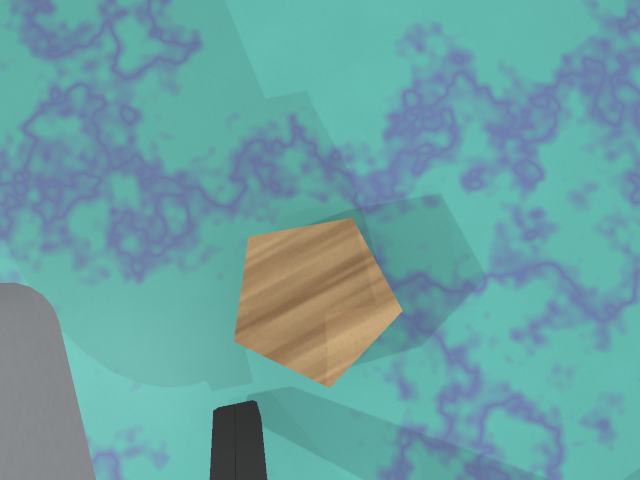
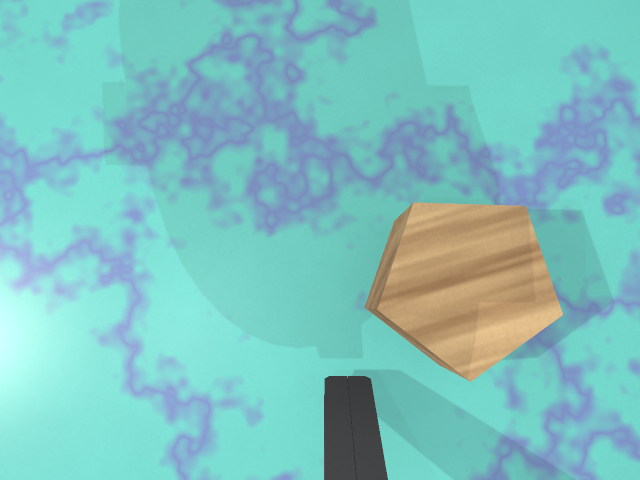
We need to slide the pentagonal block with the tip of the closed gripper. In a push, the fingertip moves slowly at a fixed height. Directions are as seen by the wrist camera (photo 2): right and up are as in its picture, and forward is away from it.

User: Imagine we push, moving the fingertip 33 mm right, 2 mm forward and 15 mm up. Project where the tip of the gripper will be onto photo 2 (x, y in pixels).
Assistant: (459, 330)

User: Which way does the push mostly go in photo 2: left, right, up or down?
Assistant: right

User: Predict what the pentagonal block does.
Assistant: It slides, and turns counterclockwise by about 30° (seen from above).

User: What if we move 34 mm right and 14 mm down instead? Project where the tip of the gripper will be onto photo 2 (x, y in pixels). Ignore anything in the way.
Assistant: (464, 431)

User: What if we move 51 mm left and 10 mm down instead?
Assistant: (171, 419)

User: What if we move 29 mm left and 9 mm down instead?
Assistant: (247, 414)

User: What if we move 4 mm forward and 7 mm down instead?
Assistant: (346, 402)

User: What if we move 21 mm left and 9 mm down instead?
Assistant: (274, 415)
